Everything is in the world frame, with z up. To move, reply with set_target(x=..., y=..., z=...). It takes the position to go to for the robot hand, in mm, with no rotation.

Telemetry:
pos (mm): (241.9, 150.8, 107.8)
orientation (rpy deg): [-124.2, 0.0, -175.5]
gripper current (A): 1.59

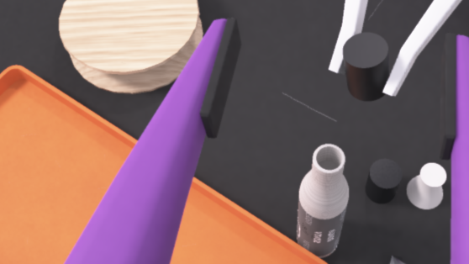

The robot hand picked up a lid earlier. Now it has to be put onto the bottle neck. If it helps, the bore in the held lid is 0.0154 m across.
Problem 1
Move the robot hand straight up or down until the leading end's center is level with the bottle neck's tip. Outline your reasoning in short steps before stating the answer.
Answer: Now at (241.9, 150.8, 107.8)
Move by (0.0, 0.0, -17.3)
x: 241.9 + 0.0 = 241.9
y: 150.8 + 0.0 = 150.8
z: 107.8 - 17.3 = 90.5
Answer: set_target(x=241.9, y=150.8, z=90.5)
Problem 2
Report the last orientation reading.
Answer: [-124.2, 0.0, -175.5]
